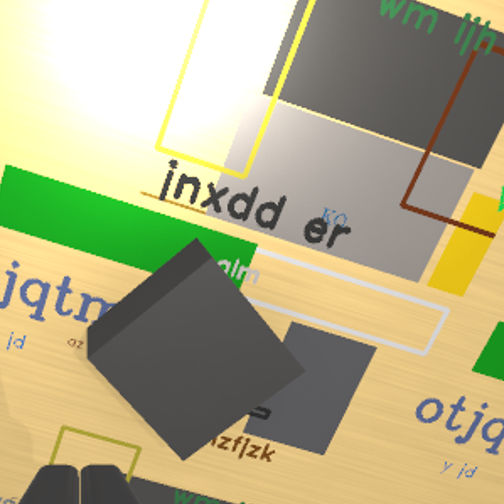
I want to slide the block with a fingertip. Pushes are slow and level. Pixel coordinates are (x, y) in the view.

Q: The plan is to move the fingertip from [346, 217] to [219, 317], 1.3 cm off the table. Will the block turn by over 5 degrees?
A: No
